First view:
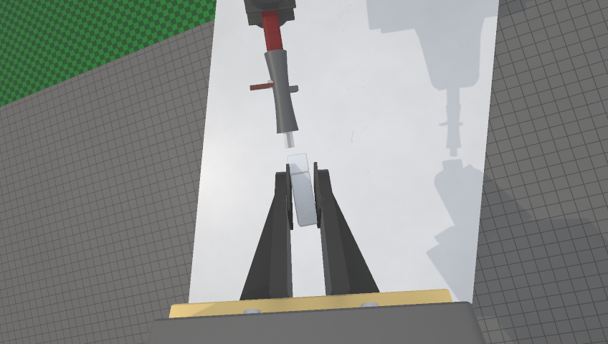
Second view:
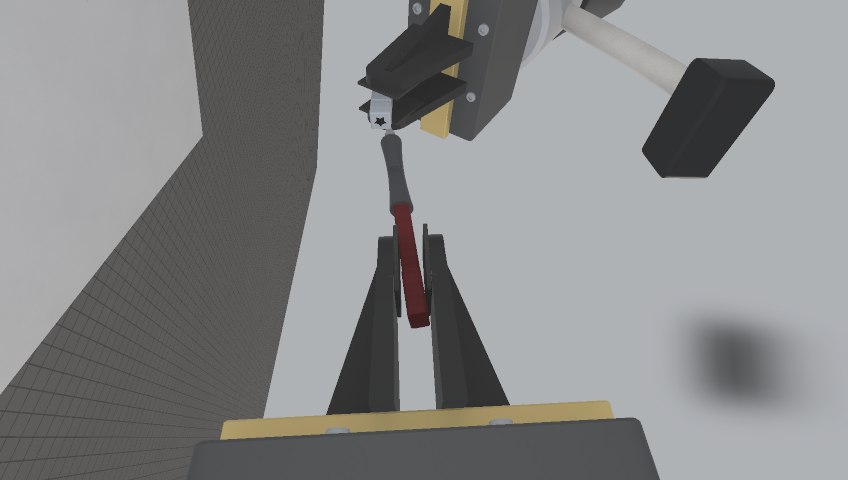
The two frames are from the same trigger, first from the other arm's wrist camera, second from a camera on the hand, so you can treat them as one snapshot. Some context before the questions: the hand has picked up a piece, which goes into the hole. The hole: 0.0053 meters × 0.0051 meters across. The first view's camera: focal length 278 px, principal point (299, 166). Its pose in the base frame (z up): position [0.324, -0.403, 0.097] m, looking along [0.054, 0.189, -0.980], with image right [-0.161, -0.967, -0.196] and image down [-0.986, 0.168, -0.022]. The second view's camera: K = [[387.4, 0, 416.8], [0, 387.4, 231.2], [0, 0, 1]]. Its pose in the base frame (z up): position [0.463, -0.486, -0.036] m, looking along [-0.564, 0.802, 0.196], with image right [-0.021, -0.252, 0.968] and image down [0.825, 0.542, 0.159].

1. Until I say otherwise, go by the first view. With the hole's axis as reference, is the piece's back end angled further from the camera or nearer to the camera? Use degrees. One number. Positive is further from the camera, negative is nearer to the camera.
-9

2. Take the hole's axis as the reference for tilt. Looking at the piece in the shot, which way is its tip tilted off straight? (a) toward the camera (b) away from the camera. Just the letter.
b

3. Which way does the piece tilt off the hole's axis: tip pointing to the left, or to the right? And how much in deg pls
Left, 1 degree

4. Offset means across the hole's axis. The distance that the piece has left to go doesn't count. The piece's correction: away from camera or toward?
Away from the camera.

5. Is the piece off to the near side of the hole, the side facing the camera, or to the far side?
near
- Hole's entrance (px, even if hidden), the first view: (296, 155)
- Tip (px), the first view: (290, 147)
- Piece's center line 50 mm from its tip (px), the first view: (271, 30)
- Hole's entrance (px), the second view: (380, 121)
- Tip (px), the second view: (389, 131)
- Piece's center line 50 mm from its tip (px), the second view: (405, 230)
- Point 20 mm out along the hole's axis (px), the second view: (377, 156)
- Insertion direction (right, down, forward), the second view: [0.00, -0.83, 0.56]
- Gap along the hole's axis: 3.3 mm
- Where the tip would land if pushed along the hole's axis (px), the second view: (389, 126)
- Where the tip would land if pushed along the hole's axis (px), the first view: (291, 155)
